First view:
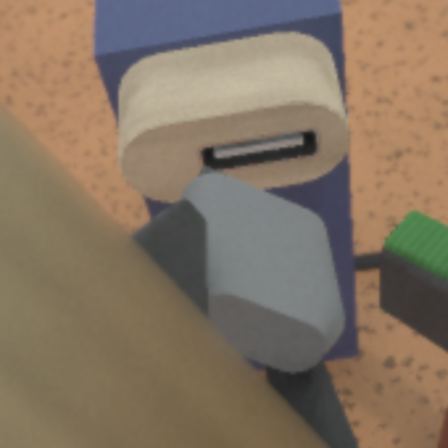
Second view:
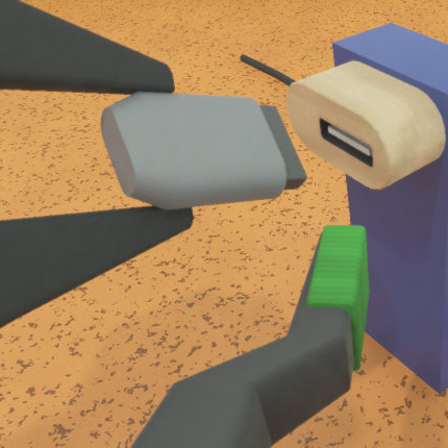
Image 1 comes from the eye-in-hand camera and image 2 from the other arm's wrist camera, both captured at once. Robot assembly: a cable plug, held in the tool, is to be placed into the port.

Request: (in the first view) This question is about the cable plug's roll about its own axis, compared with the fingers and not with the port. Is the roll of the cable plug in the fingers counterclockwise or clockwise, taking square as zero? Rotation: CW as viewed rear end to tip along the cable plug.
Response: counterclockwise

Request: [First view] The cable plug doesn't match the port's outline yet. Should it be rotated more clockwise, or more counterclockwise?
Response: It should be rotated more counterclockwise.

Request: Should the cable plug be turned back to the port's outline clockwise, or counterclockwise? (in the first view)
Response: counterclockwise

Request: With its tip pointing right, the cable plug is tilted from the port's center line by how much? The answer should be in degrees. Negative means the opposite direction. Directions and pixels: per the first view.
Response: 1

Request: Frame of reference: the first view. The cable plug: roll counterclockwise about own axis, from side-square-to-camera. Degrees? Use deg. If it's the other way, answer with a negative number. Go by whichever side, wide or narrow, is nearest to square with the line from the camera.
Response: -29

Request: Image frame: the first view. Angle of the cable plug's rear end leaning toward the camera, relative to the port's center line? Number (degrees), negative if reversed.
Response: 21

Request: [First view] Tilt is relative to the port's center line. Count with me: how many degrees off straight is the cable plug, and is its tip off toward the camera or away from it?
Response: 21 degrees, away from the camera.

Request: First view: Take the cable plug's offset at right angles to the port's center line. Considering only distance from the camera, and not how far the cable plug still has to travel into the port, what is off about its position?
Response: It is too close to the camera

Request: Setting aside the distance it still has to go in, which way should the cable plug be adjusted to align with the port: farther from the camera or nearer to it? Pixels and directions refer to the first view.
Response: Farther
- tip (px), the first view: [252, 201]
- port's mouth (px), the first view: [259, 151]
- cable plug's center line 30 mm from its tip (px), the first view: [258, 308]
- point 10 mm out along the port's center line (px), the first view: [265, 194]
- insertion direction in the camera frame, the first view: [-0.08, -0.80, 0.59]
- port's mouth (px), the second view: [345, 142]
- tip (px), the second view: [286, 147]
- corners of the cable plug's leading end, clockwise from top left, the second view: [275, 104], [308, 178], [297, 190], [265, 118]
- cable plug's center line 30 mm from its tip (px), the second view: [149, 150]
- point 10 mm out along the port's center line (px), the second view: [311, 157]
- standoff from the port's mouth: 14.7 mm
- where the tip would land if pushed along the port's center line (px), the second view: [338, 124]
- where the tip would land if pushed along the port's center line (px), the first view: [244, 137]

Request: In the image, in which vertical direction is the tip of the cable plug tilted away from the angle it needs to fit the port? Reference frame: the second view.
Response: Down

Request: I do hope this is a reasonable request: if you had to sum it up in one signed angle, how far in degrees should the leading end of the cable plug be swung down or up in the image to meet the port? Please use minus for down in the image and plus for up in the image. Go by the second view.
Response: +18°
